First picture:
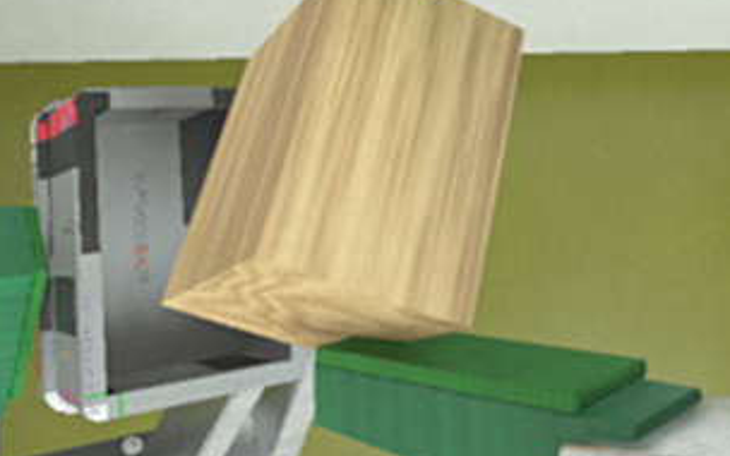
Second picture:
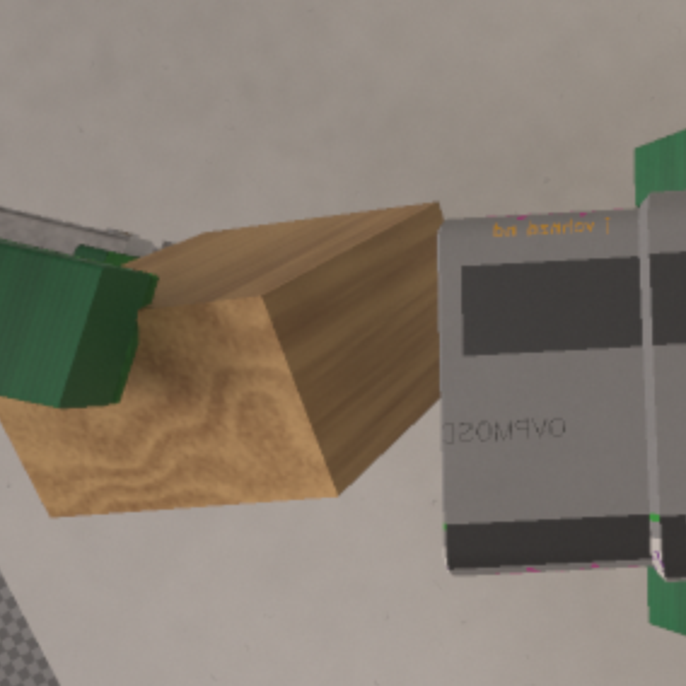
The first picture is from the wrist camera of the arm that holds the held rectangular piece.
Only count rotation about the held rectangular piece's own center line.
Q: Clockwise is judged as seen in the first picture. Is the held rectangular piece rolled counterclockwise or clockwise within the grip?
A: Clockwise
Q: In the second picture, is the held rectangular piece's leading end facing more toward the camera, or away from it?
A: Toward
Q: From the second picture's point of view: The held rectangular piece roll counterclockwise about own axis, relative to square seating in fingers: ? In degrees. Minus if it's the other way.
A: 24
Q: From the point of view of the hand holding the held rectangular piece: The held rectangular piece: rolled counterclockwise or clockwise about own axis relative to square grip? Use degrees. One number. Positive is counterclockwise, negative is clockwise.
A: -24
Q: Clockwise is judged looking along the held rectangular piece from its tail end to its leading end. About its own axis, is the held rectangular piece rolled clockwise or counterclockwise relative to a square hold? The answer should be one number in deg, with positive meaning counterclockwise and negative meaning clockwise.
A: -24
